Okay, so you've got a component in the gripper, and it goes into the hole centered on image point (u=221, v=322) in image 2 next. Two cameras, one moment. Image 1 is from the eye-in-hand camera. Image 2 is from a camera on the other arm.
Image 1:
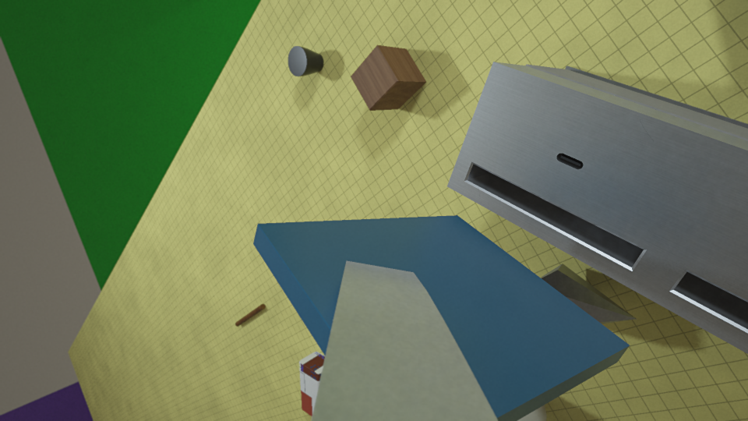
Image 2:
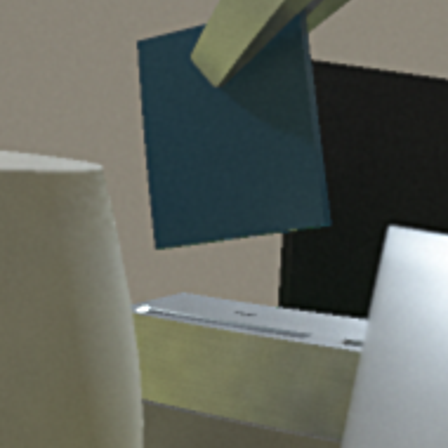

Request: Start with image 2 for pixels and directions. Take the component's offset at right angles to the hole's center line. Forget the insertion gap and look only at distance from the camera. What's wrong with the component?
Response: Too close to the camera.
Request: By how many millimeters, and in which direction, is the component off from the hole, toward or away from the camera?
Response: 13 mm toward the camera
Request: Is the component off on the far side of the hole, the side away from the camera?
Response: No
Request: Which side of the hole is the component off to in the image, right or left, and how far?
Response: Right, 5 mm
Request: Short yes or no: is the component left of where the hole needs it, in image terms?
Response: No
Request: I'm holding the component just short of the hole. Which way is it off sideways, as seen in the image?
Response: Right.
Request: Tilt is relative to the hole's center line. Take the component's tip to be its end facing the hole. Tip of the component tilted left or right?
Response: Right
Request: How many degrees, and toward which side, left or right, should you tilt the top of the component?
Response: 10 degrees, right
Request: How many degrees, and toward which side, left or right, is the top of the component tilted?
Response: 10 degrees, left
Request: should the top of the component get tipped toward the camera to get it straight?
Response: yes
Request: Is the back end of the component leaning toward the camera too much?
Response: No
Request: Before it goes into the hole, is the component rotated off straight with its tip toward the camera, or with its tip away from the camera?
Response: It's rotated with its tip toward the camera.
